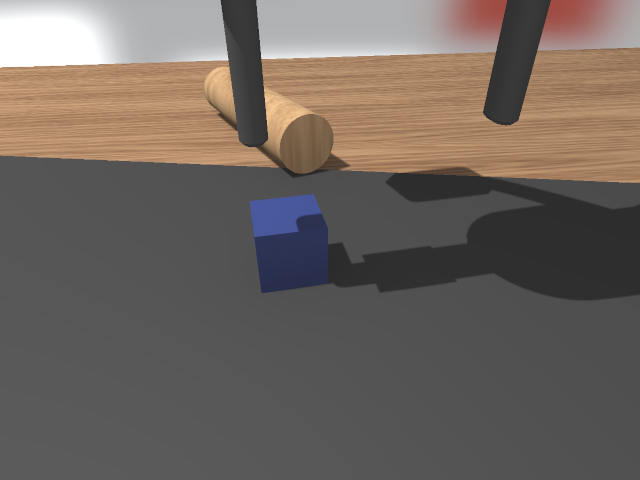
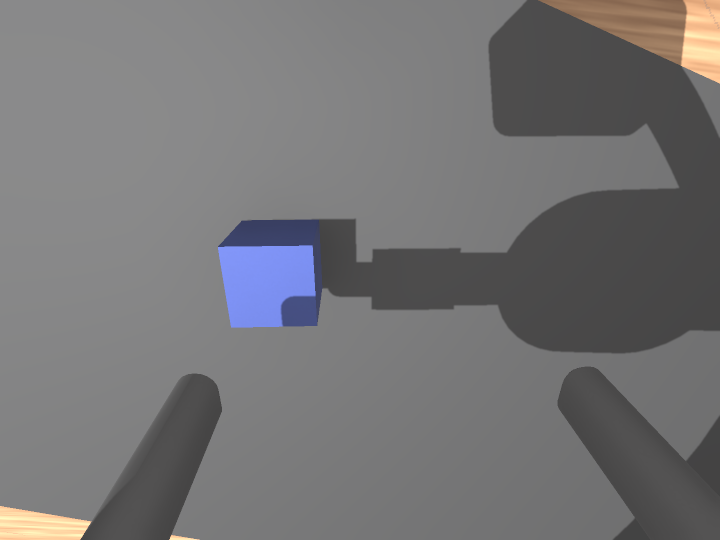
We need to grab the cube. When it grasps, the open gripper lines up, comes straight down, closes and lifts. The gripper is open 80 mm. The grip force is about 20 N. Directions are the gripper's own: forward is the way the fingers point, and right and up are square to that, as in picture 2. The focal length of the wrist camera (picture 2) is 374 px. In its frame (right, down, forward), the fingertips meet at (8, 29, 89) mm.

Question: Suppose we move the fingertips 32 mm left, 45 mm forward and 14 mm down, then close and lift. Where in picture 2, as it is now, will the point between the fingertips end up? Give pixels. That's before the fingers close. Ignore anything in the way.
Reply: (289, 335)

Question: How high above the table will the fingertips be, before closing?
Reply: 18 mm

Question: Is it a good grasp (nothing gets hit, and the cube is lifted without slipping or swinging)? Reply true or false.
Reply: false

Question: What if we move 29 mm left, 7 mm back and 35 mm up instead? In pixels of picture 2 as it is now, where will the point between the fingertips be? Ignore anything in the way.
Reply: (241, 269)

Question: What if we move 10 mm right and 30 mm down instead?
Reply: (423, 476)

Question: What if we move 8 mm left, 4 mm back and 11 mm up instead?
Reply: (359, 363)
